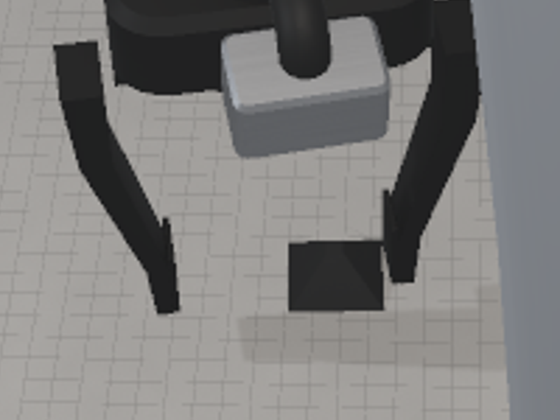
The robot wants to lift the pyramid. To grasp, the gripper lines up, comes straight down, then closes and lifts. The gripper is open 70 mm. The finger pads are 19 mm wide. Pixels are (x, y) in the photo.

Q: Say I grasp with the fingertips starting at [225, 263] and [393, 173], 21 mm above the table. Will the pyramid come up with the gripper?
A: No.
